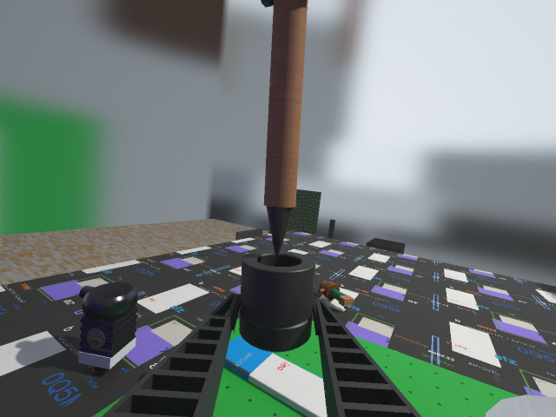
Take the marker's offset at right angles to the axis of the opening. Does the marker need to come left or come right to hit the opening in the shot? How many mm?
Right, 1.1 mm
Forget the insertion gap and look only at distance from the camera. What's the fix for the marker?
Move it toward the camera.
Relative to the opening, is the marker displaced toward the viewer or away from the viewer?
Away from the viewer
